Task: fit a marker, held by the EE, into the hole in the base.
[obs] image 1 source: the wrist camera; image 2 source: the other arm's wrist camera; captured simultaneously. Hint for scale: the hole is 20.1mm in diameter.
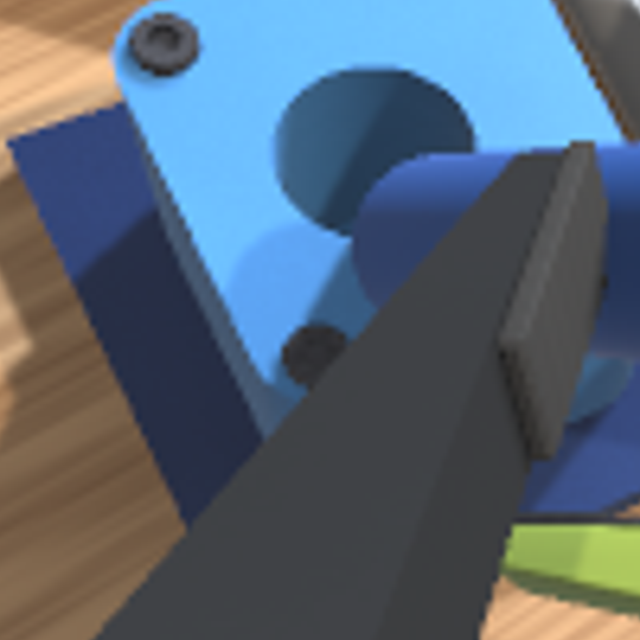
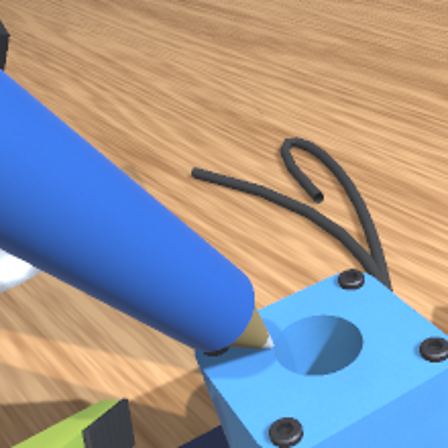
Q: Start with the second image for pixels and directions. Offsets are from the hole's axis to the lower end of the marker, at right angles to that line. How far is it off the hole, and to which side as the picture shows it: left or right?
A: 11 mm to the left
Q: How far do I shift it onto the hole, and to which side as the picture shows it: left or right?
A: 11 mm to the right
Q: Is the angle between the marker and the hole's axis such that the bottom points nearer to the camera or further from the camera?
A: Further
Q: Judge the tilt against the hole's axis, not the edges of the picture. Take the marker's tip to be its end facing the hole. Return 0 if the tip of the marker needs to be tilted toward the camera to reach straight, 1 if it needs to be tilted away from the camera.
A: 0
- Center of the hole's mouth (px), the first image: [376, 151]
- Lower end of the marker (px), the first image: [357, 244]
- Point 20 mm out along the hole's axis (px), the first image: [370, 65]
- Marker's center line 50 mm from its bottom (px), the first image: [579, 250]
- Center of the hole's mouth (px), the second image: [318, 343]
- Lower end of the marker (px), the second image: [270, 345]
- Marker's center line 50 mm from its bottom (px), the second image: [106, 236]
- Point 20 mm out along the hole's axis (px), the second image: [306, 269]
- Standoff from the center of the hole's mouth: 0.1 cm
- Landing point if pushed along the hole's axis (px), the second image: [270, 347]
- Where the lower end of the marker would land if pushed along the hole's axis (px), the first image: [357, 246]
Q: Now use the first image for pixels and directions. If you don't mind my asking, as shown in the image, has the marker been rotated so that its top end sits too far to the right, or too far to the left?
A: Its top end sits 20° too far to the right.
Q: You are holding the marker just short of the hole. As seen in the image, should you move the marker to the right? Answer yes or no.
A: Yes
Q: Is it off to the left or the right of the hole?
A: left
